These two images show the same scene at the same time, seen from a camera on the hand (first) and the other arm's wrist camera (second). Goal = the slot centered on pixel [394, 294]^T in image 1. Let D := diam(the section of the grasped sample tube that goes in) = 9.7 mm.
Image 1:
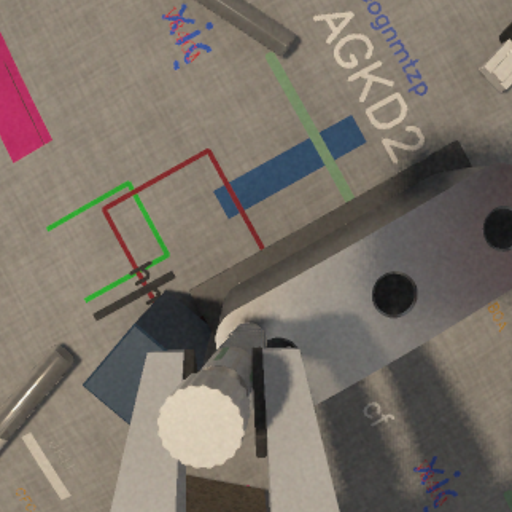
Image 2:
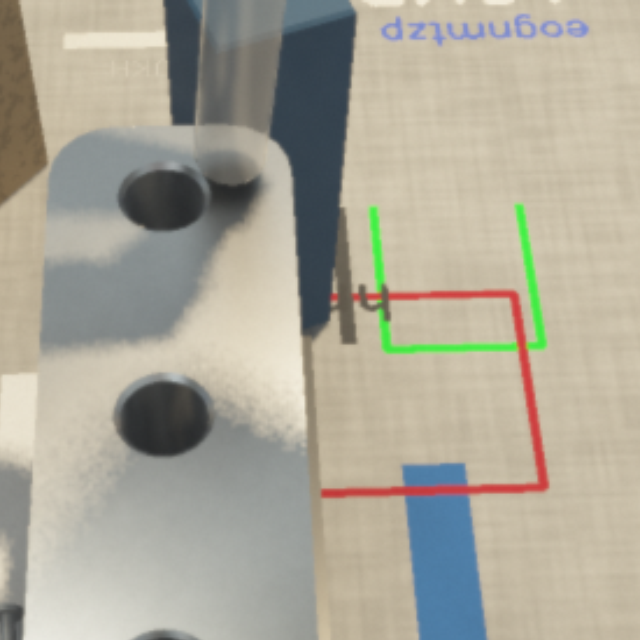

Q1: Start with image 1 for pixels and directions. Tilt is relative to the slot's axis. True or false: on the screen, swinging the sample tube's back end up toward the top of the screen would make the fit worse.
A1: True
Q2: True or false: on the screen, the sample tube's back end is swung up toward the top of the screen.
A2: True
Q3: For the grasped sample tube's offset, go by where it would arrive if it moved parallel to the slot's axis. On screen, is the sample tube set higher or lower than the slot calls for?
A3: lower
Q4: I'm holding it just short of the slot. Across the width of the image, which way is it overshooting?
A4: To the left.
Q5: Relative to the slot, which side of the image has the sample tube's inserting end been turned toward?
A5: Right
